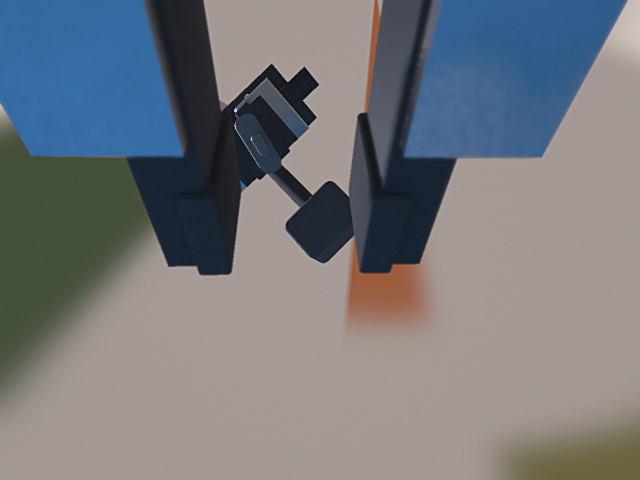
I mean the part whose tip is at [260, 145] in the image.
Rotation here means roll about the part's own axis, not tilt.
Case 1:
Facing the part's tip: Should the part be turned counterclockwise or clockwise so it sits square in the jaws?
counterclockwise
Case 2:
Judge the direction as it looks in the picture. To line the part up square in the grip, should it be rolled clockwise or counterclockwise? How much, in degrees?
counterclockwise, 11°
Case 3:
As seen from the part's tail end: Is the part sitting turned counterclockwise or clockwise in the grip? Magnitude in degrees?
counterclockwise, 11°
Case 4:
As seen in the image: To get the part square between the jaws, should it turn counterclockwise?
yes
